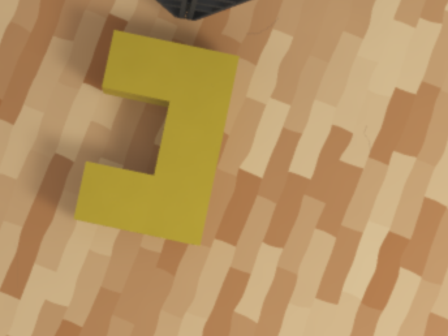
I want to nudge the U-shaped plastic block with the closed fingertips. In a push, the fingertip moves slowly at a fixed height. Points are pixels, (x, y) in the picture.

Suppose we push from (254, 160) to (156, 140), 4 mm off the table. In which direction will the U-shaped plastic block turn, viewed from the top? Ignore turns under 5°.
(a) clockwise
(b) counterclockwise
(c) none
c
